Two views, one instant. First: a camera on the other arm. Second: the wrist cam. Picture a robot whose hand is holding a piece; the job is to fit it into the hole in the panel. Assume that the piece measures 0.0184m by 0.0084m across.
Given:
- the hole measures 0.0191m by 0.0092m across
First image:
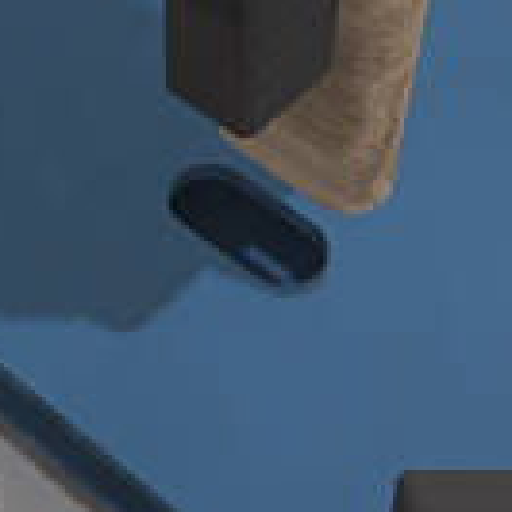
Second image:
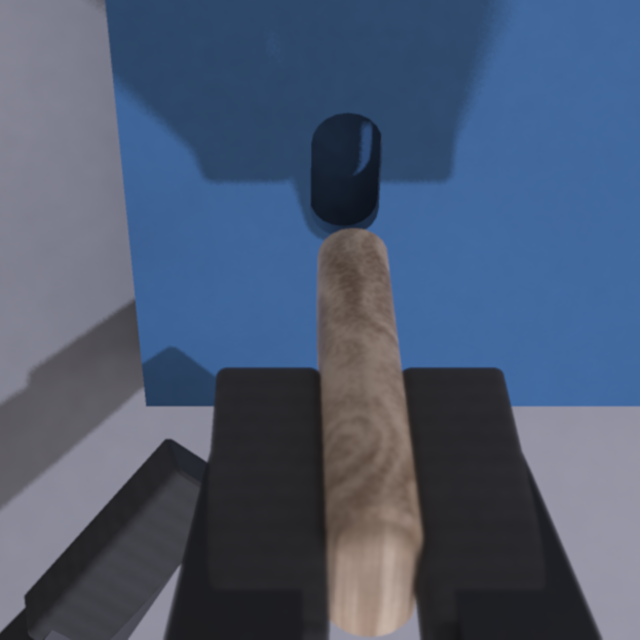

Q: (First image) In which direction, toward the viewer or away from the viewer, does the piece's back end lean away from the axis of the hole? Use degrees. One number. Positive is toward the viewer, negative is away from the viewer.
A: 0

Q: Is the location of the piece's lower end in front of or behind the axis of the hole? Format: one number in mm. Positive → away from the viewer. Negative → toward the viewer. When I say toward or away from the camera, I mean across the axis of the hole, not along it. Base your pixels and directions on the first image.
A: -3

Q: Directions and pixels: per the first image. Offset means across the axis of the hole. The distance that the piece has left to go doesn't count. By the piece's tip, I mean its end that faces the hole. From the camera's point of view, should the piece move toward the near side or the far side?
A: Toward the far side.

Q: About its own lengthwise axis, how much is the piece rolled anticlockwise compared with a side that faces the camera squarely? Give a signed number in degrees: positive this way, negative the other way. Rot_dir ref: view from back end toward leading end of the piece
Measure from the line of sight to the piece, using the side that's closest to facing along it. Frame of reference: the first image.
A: -35

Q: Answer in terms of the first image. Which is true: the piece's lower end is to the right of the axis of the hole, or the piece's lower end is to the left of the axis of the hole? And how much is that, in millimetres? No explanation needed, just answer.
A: 5 mm right

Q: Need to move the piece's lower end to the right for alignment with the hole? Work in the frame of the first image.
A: no
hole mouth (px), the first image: (246,222)
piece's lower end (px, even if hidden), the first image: (303,155)
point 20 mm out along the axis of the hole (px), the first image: (256,93)
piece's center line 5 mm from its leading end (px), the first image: (307,119)
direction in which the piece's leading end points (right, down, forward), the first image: [0.04, 0.56, 0.83]
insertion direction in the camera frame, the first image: [0.04, 0.56, 0.83]
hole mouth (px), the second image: (345,176)
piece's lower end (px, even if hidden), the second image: (350,285)
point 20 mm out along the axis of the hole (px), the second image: (352,268)
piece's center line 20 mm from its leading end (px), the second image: (359,398)
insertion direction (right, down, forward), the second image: [0.00, -0.58, 0.81]
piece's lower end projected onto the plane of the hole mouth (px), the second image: (345,214)
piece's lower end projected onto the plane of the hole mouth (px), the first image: (292,253)
